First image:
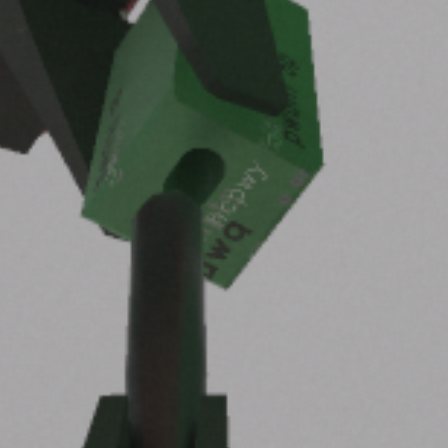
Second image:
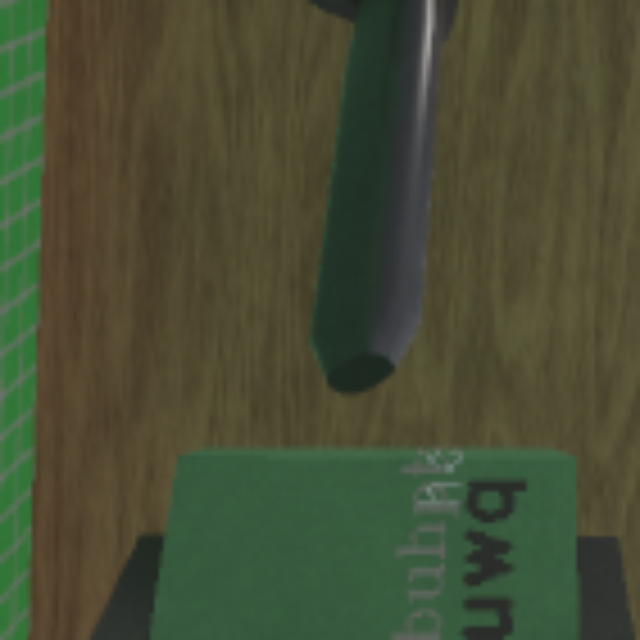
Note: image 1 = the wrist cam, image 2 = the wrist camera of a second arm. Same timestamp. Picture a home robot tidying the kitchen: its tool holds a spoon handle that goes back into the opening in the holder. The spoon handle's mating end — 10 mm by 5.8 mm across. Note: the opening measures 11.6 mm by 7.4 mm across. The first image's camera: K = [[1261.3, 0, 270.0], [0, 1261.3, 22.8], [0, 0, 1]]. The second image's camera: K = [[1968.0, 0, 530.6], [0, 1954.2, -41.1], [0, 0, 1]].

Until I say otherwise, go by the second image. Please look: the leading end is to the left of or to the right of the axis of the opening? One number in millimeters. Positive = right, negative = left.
-1

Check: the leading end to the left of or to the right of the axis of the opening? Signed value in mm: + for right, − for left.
-1

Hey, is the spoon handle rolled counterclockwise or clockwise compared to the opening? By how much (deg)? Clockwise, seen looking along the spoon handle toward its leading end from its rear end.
43.1° clockwise

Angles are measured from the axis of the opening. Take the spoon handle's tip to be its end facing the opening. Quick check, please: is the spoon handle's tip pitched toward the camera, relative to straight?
Yes

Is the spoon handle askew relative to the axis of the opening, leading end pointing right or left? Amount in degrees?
1.1° left

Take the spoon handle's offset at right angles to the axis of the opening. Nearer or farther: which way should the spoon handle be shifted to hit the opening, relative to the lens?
Farther

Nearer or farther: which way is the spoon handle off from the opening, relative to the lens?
Nearer
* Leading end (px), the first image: (167, 201)
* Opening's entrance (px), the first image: (194, 178)
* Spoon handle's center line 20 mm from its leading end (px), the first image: (166, 292)
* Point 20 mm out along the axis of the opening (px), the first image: (188, 257)
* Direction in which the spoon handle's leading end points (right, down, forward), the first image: [-0.07, -0.47, 0.88]
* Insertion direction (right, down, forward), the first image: [-0.02, -0.43, 0.90]
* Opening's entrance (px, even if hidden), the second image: (356, 515)
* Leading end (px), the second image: (360, 374)
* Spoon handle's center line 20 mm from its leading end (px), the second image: (380, 181)
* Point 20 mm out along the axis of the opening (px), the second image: (373, 295)
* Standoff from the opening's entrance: 10 mm
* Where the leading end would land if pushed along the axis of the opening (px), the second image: (351, 486)
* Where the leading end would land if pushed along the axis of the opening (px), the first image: (171, 165)
